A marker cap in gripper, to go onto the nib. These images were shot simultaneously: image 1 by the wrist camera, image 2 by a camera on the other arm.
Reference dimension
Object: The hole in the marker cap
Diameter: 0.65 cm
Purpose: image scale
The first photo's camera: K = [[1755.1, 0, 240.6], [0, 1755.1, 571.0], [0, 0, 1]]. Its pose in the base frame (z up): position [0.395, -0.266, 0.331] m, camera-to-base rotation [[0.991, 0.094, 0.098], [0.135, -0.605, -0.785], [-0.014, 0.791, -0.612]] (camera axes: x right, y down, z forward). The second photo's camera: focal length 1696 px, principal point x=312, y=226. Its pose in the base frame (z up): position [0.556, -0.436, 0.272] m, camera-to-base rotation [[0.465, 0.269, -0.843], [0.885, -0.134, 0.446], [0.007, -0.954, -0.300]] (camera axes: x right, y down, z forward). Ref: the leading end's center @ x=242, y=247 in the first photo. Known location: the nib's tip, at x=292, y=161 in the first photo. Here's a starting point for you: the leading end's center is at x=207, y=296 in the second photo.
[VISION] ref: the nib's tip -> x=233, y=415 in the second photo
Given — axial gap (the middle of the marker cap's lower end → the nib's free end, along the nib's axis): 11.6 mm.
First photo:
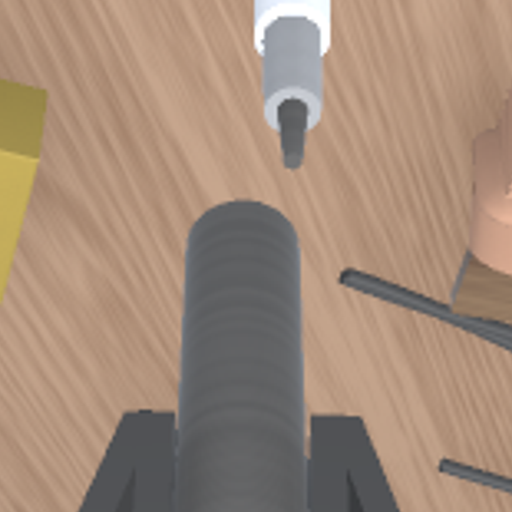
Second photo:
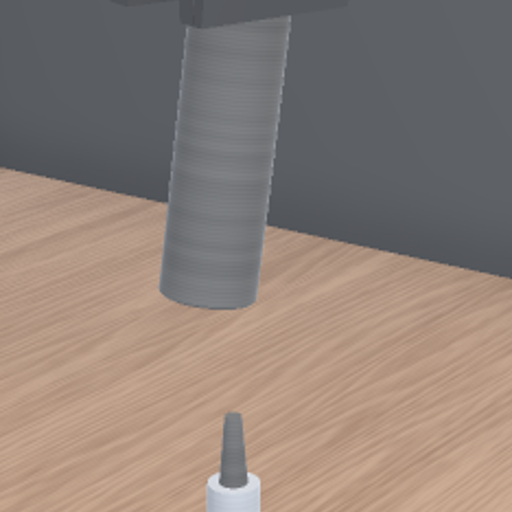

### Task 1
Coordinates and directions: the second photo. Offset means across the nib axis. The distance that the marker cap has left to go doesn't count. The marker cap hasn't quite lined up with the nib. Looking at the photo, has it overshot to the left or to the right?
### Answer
It has overshot to the left.
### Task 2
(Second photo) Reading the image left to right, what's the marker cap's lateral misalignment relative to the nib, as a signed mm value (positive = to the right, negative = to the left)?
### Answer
-2.5 mm
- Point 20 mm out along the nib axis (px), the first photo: x=293, y=313
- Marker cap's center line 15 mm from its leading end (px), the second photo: x=224, y=151
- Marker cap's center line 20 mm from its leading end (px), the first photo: x=241, y=388
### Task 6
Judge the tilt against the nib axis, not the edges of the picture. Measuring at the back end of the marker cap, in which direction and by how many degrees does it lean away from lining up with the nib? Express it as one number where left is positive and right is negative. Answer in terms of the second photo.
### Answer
-7°
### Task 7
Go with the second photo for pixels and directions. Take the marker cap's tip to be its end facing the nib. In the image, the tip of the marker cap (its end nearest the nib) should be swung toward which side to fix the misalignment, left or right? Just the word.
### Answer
right
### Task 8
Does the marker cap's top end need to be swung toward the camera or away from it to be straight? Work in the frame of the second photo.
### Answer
The top end needs to be swung toward the camera.
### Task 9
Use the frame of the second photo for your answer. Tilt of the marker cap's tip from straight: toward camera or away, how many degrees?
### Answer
Toward, 4°
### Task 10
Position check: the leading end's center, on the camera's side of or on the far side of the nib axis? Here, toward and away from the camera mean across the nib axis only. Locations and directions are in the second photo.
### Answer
Far side
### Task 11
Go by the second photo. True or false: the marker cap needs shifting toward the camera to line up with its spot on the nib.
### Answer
True
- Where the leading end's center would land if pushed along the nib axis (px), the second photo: x=208, y=401
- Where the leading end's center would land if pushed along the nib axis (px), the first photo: x=244, y=162
